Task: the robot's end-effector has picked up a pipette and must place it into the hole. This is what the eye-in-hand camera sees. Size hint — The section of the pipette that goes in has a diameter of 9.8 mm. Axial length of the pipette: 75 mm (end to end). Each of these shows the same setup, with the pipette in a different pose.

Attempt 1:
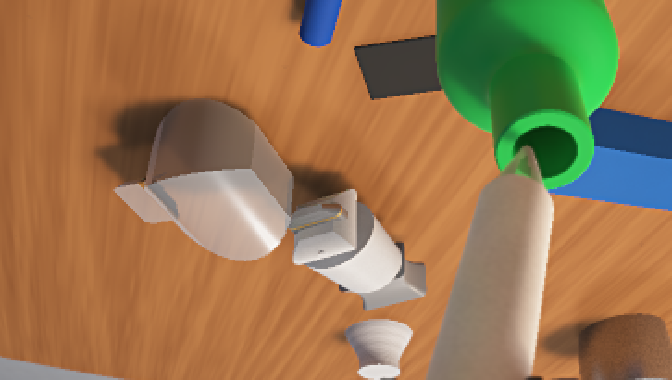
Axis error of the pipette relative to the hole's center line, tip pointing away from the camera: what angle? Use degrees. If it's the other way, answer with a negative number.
12
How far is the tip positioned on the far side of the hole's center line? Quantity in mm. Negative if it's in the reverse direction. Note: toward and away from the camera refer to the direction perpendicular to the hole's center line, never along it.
-2.8
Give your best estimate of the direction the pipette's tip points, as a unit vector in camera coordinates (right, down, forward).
[0.16, -0.45, 0.88]

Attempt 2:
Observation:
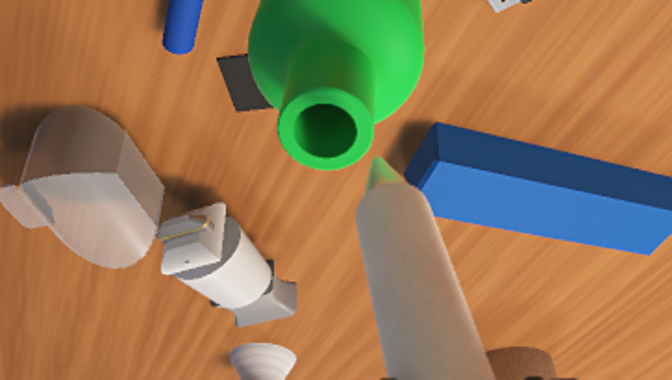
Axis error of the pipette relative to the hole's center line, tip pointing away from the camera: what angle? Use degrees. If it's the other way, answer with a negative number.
10
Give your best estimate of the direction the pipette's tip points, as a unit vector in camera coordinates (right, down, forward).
[-0.21, -0.42, 0.88]
